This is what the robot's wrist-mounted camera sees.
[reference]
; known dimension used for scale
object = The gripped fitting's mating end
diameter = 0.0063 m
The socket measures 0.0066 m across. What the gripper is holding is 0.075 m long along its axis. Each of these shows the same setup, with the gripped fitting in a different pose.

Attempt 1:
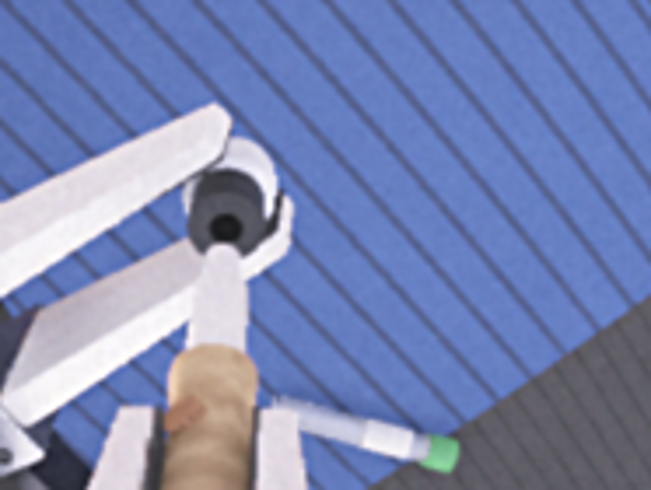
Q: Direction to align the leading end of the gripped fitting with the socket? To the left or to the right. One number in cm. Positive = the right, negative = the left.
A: 0.01
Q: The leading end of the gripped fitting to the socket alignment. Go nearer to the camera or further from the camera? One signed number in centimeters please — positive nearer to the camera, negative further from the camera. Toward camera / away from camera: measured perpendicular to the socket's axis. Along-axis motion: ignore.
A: 0.00
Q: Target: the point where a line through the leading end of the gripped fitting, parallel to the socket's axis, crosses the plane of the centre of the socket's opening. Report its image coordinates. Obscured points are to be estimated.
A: (225, 228)
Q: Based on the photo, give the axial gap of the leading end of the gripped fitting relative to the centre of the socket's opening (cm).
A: 1.15

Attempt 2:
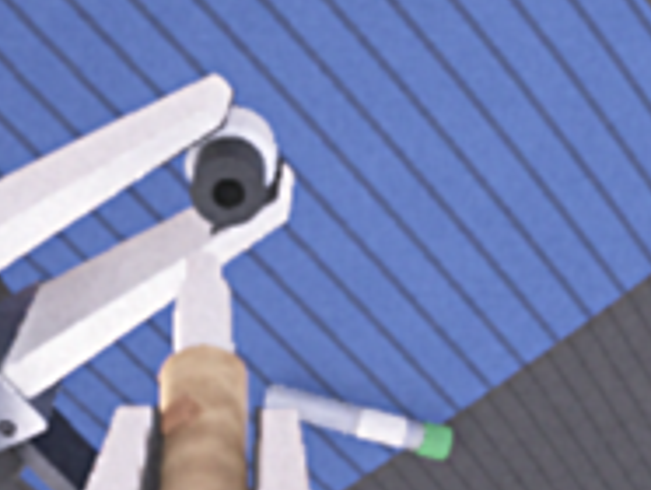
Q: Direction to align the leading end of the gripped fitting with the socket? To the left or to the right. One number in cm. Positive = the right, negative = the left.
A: 0.36
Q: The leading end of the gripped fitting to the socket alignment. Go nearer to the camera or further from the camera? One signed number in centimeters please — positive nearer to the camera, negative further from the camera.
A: 0.58
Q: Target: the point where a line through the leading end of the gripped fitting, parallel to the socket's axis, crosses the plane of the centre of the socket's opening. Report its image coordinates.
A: (207, 219)
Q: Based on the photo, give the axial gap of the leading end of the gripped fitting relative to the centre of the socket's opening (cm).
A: 1.77

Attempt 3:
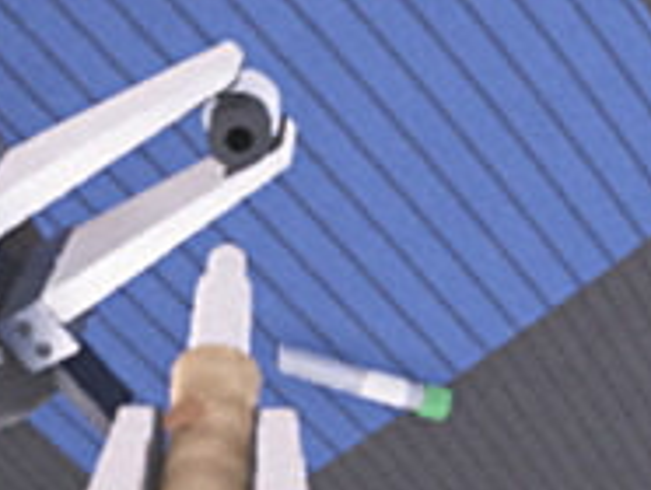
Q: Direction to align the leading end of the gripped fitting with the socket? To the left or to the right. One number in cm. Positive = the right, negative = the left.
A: 0.00
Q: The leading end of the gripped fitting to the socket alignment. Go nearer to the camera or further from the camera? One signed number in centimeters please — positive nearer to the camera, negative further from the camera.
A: 0.00
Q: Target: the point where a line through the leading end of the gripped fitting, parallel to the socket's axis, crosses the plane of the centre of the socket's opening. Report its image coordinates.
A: (239, 139)
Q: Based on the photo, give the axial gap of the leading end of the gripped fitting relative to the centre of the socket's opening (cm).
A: 5.40

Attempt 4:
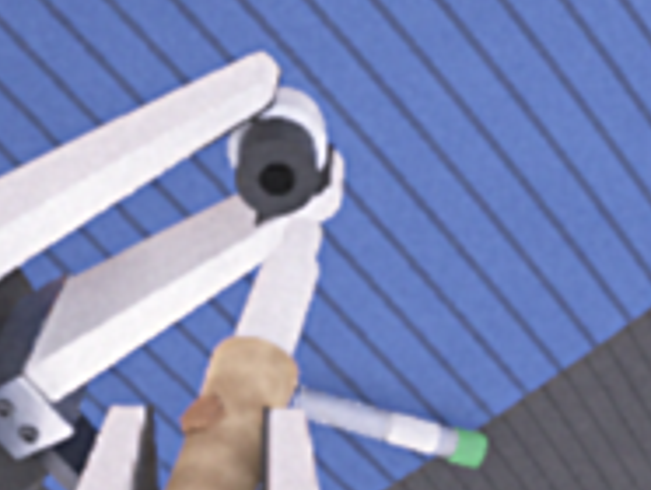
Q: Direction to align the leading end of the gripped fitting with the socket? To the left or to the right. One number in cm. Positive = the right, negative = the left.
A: -0.44
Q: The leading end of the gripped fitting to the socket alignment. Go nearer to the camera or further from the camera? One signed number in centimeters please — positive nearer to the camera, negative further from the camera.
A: 0.72
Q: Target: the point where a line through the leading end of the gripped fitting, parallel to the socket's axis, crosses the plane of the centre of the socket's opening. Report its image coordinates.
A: (303, 216)
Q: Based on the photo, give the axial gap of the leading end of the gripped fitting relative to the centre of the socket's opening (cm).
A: 0.54

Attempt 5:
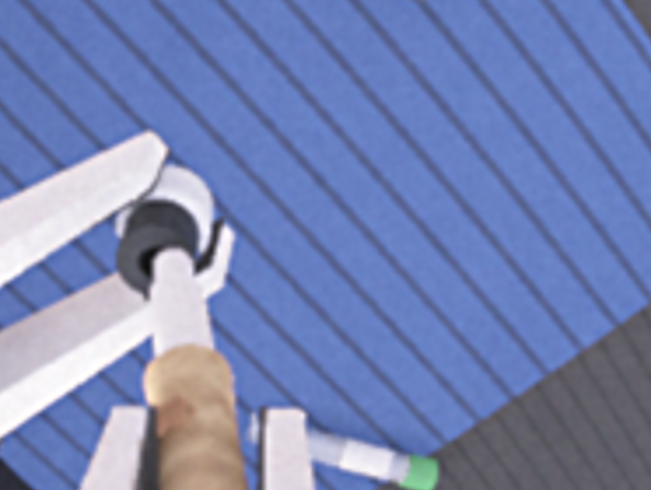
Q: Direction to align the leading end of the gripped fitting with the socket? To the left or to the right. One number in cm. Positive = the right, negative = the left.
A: -0.31
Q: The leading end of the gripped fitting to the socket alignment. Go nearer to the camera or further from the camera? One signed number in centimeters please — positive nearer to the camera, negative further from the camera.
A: -0.21
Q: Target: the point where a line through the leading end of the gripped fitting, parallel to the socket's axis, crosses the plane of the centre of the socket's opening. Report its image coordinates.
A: (174, 256)
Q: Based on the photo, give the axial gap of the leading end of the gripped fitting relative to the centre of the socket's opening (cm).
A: 0.29

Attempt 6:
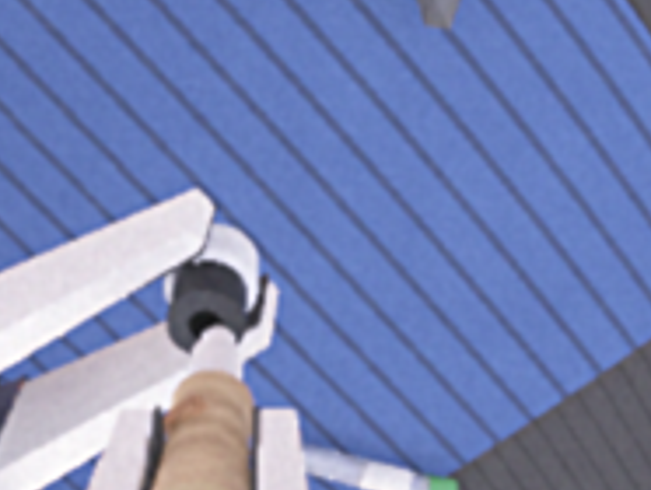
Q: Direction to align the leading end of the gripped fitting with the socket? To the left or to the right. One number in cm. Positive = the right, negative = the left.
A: -0.27
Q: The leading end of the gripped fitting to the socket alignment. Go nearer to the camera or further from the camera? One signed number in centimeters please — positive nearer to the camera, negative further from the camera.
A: 0.30
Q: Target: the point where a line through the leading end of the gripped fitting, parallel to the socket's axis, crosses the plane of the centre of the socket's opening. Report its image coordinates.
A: (218, 340)
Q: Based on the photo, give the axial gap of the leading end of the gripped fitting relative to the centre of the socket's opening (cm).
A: 0.11

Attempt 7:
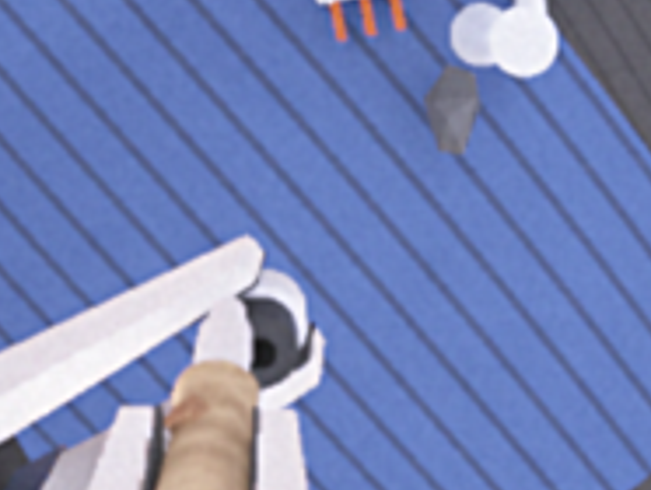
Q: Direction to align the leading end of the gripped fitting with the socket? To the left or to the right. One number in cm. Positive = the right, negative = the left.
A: 0.64
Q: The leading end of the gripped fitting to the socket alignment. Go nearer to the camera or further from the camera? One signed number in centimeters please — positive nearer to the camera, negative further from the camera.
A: -0.83
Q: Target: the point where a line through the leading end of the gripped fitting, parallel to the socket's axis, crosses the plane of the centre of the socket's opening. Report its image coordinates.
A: (228, 308)
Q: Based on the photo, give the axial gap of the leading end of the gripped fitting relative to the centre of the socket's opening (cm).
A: 0.22
